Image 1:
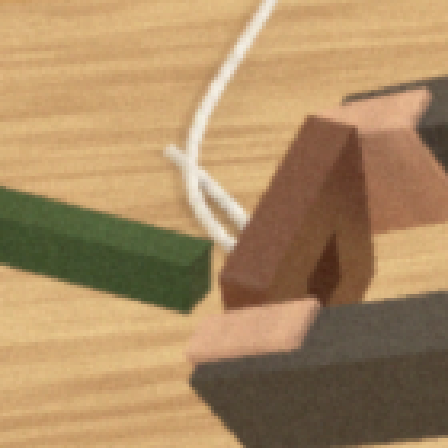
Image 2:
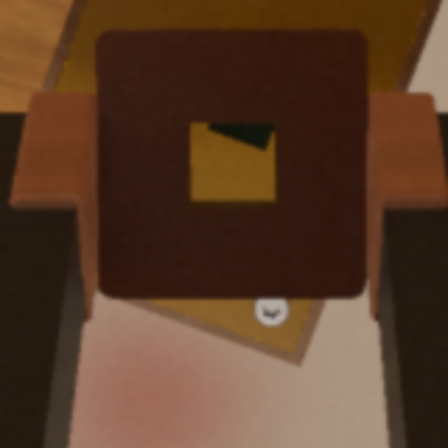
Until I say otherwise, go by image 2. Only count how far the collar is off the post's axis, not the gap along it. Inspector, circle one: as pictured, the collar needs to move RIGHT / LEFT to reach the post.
Right
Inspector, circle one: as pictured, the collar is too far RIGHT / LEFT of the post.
Left
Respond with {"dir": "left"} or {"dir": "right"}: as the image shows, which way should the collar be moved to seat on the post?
{"dir": "right"}
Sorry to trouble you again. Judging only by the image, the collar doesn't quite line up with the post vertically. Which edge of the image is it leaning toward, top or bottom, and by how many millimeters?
Bottom, 4 mm
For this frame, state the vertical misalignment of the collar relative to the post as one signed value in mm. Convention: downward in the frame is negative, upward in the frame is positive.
-4 mm
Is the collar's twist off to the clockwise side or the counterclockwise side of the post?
counterclockwise
